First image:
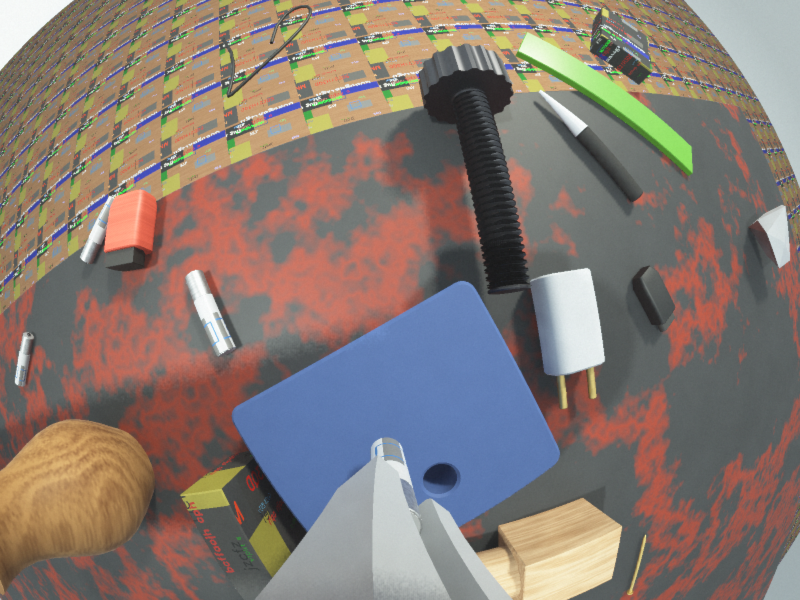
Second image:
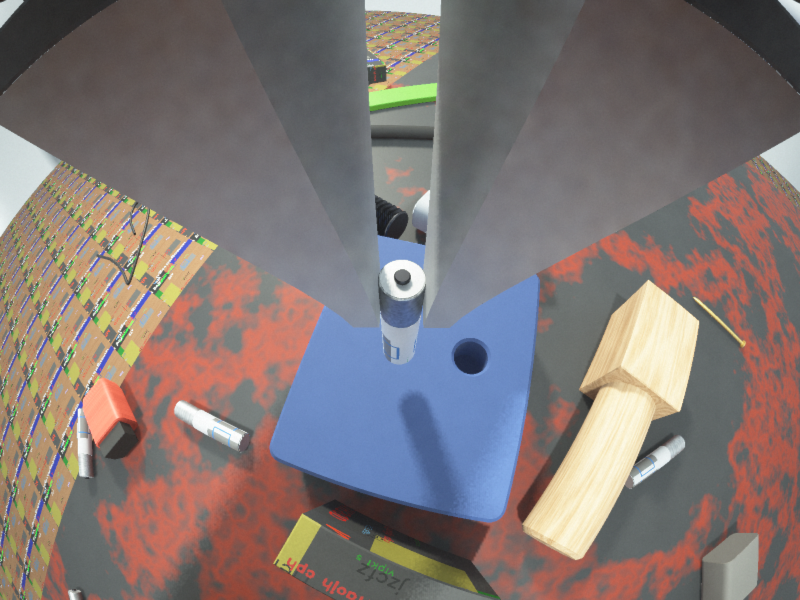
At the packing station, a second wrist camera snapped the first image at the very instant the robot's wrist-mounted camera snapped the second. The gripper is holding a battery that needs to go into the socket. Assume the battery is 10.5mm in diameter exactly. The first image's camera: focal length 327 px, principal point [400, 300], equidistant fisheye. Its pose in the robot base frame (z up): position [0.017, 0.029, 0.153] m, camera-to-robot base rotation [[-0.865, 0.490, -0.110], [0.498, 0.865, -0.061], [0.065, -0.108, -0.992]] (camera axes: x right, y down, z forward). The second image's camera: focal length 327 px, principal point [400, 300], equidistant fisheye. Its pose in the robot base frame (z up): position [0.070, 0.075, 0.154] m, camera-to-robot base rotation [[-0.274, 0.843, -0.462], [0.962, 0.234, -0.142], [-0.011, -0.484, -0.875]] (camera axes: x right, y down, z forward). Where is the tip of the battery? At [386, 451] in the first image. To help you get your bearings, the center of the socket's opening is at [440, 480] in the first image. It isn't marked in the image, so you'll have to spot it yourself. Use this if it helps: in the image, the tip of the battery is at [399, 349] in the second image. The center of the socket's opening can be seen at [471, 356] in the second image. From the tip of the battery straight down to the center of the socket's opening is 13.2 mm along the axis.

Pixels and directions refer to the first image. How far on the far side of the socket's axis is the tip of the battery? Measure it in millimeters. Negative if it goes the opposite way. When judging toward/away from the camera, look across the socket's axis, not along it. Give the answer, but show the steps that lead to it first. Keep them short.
The first image: tip at [386, 451], socket at [440, 480]
The second image: tip at [399, 349], socket at [471, 356]
Let g be the gap along the axis, d the offset away from the first image's camera, and s the offset to the right in the first image
s ≈ -15.3 mm
In the first image it looks -15.4 mm out along the axis: 0.46 g + 0.88 d + 0.11 s = -15.4
In the second image it looks -21.9 mm across the axis (right is positive): 1.0 d - 0.04 s = -21.9
Solving: g = 13.2 mm, d = -22.5 mm
Answer: -22.5

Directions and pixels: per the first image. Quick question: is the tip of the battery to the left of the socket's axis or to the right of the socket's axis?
Left
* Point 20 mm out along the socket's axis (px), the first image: [451, 505]
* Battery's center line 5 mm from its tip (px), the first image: [387, 457]
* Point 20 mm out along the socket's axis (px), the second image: [483, 336]
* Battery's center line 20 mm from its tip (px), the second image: [400, 325]
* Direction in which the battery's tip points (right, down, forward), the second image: [-0.02, 0.48, 0.88]
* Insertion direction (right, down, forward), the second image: [0.01, 0.48, 0.88]
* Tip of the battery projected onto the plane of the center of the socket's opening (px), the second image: [399, 362]
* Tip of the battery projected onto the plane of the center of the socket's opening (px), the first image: [385, 439]
